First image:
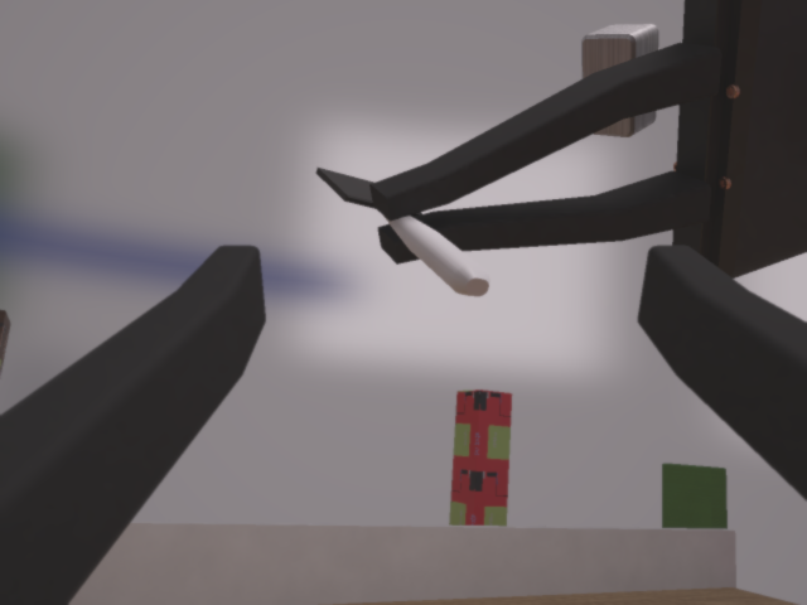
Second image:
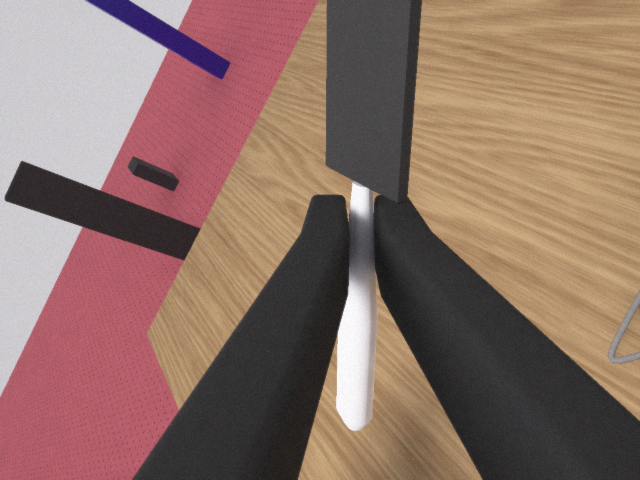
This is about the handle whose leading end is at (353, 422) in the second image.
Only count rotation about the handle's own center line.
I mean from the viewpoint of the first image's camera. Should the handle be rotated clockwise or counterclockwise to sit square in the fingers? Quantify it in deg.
28.9° counterclockwise
